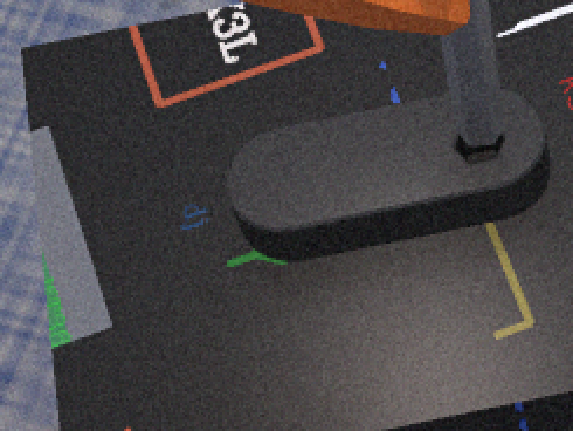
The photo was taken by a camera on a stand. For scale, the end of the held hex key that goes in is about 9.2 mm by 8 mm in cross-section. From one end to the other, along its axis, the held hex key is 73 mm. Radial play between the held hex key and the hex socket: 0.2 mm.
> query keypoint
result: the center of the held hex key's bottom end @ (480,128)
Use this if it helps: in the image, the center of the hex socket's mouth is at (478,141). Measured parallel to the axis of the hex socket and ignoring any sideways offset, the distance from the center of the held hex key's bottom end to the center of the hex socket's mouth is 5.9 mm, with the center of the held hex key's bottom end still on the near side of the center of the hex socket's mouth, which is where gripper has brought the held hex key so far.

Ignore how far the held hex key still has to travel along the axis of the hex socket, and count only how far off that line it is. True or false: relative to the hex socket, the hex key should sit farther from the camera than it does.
True
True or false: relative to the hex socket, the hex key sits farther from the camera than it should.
False
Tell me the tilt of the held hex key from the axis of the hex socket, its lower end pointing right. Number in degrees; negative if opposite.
-2
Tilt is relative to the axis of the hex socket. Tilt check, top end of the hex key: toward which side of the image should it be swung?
Left
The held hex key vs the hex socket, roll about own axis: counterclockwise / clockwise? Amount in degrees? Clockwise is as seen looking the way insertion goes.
6 degrees clockwise
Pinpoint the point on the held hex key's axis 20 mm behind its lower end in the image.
(472,71)
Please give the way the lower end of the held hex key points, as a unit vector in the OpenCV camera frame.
[0.03, 0.45, 0.89]
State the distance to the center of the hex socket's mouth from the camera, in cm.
45.9 cm
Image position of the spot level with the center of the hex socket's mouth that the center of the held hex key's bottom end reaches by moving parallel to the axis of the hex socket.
(484,144)
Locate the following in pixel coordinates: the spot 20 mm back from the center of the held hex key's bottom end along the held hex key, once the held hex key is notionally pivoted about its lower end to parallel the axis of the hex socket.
(468,71)
